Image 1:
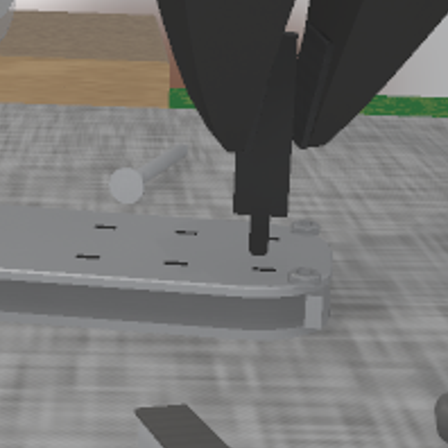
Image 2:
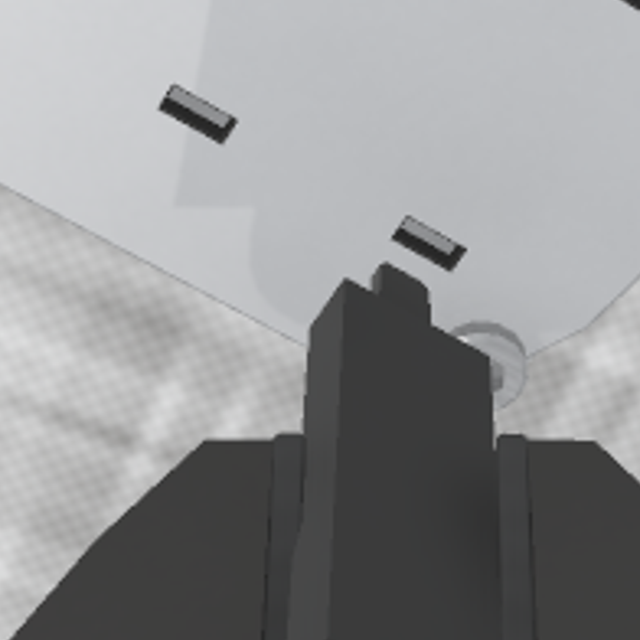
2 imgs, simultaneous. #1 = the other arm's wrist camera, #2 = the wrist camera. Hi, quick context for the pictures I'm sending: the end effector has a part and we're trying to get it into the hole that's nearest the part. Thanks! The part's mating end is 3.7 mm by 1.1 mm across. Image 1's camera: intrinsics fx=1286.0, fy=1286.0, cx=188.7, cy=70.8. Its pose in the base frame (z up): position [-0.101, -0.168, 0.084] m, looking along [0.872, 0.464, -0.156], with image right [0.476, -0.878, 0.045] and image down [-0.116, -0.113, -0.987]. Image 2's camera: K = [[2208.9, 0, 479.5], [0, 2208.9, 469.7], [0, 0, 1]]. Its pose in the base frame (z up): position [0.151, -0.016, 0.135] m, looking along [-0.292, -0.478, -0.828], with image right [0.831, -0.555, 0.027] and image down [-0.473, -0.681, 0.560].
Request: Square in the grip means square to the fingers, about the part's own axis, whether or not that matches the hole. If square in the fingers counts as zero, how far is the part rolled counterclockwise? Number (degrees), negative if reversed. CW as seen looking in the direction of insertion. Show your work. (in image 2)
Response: Across its leading end, its midline runs from [383, 266] to [417, 285]
Square in the fingers, that would run from [380, 275] to [421, 276]
So it's rolled about 32° clockwise
Final answer: -32

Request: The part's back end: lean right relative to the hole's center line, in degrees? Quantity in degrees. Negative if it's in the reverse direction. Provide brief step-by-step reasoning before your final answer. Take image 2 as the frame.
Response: Leading end at [400, 276]
30 mm back along its center line: [398, 558]
If it were straight, that would be at [399, 558]
The difference has a component of 0.3 px left
At about 19.35 px/mm, that's 0.3 / 19.35 = 0.0 mm
Its back end leans asin(0.0 / 30) = 0° that way
Final answer: 0

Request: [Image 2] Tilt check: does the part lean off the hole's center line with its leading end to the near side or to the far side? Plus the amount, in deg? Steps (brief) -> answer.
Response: Leading end at [400, 276]
30 mm back along its center line: [398, 558]
If it were straight, that would be at [399, 558]
The difference has a component of 0.2 px to the far side
At about 15.59 px/mm, that's 0.2 / 15.59 = 0.0 mm
Its back end leans asin(0.0 / 30) = 0° that way
Final answer: 0°

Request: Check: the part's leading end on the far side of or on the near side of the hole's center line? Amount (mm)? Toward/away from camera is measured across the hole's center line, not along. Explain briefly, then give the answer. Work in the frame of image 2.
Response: Image 2: leading end at [400, 276], hole at [429, 244]
Image 1: leading end at [258, 254], hole at [264, 269]
Let g be the gap along the axis, d the offset away from image 2's camera, and s the offset to the right in image 2
s ≈ -1.8 mm
In image 2 it looks 2.0 mm out along the axis: 0.47 g + 0.88 d + 0.01 s = 2.0
In image 1 it looks 2.7 mm out along the axis: 0.95 g - 0.26 d + 0.16 s = 2.7
Solving: g = 3.3 mm, d = 0.5 mm
Final answer: 0.5 mm to the far side
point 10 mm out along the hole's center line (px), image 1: [267, 218]
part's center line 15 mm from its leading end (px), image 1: [262, 177]
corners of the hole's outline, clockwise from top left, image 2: [408, 219], [463, 250], [449, 268], [394, 238]
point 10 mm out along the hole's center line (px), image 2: [430, 322]
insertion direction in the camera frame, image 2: [-0.03, -0.56, 0.83]
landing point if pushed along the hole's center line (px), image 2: [400, 251]
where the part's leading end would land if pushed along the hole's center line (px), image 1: [257, 271]

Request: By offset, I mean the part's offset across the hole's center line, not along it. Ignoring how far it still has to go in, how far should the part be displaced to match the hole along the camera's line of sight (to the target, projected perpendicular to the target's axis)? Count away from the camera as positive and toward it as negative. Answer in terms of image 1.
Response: +1.4 mm

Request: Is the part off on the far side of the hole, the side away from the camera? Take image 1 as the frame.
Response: No
